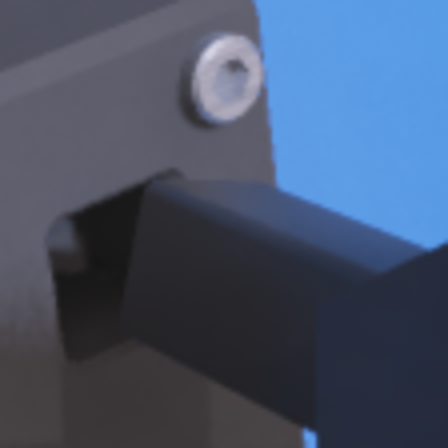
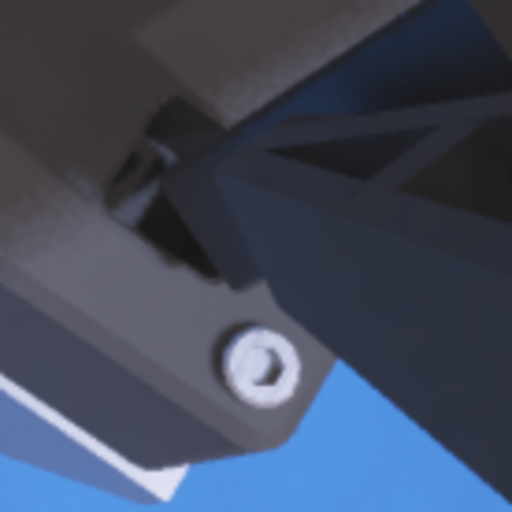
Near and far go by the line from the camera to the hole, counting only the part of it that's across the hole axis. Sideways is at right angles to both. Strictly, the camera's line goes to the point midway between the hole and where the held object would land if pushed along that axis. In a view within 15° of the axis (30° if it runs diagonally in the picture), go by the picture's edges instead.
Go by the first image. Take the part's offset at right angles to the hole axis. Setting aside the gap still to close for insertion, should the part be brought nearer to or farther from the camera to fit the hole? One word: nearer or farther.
farther

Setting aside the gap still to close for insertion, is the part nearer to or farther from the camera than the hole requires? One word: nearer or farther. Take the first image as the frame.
nearer

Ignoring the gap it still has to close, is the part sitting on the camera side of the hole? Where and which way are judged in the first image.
Yes

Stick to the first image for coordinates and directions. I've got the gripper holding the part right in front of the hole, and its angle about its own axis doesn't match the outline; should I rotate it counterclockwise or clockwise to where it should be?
Rotate it 23° counterclockwise.

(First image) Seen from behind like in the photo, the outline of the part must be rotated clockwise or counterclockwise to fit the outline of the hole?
counterclockwise

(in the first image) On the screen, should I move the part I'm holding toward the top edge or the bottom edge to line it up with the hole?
bottom
